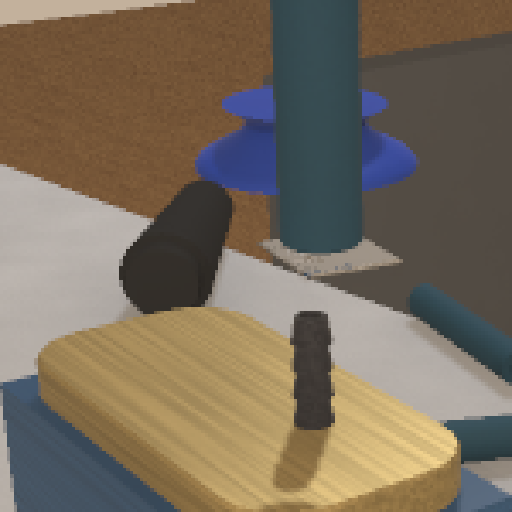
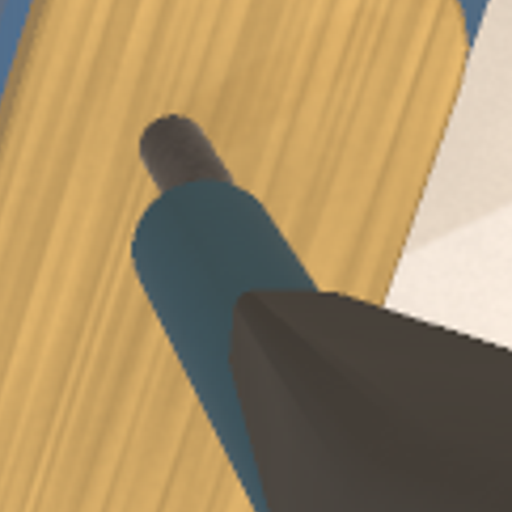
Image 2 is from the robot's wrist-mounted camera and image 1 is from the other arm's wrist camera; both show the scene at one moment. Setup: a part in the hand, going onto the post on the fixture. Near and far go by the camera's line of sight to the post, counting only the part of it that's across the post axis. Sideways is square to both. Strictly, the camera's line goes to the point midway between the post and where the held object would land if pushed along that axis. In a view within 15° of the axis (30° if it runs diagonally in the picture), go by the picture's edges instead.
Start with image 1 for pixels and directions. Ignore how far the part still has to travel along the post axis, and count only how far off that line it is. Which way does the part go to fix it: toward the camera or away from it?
Toward the camera, 1.4 mm.
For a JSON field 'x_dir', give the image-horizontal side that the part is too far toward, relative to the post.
right
